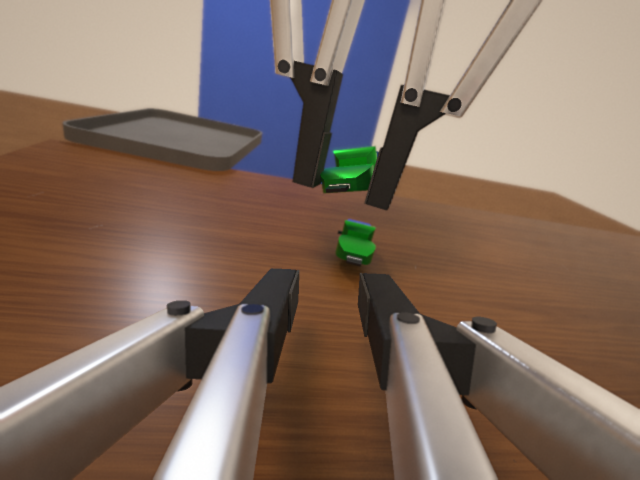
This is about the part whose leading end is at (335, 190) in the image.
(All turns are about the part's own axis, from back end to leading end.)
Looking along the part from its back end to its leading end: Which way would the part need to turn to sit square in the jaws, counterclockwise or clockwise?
counterclockwise

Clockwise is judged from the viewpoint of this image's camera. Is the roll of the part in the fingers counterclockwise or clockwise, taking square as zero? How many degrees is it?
counterclockwise, 20.5°

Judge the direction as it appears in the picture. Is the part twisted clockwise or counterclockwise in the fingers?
counterclockwise

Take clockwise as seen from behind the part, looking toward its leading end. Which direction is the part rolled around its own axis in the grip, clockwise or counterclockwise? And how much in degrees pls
clockwise, 20.5°
